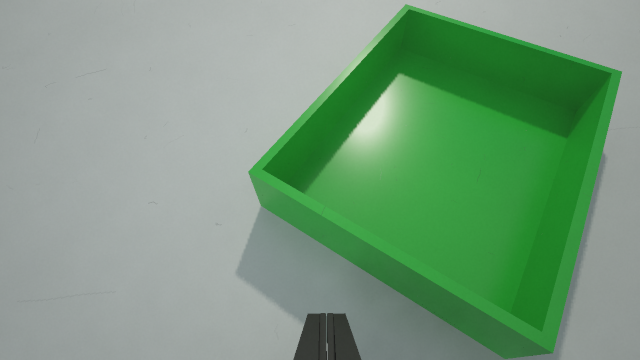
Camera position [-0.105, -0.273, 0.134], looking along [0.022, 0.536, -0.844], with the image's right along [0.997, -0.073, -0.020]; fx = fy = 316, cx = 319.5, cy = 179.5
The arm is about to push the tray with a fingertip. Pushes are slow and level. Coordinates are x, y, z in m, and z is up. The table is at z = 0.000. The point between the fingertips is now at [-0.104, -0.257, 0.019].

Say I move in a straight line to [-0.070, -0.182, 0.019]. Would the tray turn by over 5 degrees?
Yes

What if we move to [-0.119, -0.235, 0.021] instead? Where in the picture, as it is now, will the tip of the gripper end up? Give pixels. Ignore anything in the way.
[280, 261]

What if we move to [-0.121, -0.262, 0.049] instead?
[257, 335]

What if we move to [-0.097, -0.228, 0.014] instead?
[336, 246]

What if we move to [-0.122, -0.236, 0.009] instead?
[274, 276]

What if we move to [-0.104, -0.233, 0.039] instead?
[320, 235]

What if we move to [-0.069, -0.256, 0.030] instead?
[436, 306]
